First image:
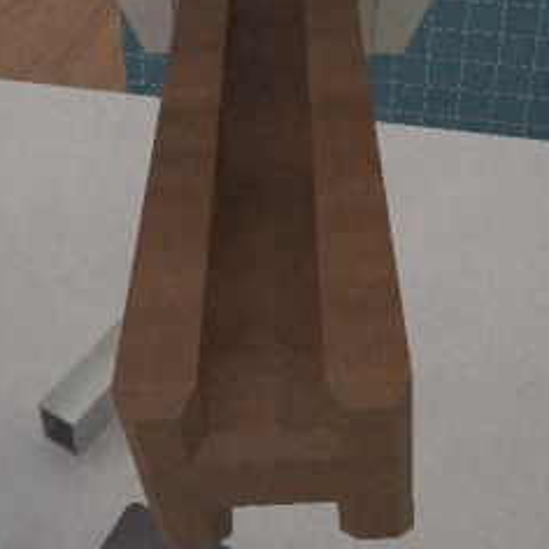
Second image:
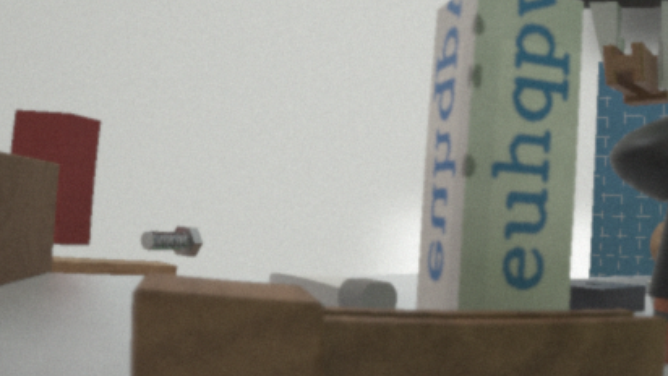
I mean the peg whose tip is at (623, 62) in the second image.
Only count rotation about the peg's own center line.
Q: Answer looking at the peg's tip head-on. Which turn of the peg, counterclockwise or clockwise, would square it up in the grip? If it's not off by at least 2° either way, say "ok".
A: Clockwise
